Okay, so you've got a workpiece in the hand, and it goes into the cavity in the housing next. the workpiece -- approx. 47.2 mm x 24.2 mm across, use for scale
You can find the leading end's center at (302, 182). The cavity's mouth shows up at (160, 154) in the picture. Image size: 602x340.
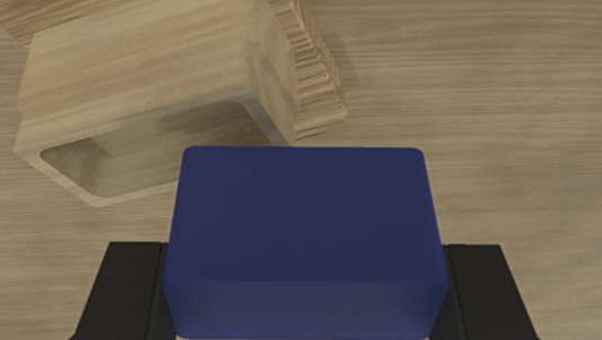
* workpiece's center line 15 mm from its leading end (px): (303, 249)
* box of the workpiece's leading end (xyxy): [181, 144, 425, 214]
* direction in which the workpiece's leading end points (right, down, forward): [0.00, -0.68, 0.73]
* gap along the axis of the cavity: 14 mm
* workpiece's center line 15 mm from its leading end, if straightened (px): (309, 253)
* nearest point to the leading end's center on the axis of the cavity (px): (156, 209)
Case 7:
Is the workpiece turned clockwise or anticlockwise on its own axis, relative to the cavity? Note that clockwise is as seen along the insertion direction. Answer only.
clockwise
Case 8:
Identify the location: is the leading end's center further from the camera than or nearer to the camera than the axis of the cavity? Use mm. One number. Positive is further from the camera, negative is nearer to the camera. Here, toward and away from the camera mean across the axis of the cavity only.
-10
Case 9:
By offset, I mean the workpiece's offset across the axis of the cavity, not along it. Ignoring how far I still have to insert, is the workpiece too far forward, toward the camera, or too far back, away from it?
It's too far forward.
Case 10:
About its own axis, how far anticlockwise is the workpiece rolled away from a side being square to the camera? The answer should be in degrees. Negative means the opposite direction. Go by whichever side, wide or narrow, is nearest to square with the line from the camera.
-2
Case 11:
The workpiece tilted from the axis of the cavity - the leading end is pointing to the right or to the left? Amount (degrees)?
5 deg right
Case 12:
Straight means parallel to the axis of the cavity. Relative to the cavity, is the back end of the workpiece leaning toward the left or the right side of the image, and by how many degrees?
Toward the left side, 5 degrees
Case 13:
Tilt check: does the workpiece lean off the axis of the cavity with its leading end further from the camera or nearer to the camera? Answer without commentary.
further
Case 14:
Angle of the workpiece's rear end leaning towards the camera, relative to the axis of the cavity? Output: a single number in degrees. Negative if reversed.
7
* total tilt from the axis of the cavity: 8 deg
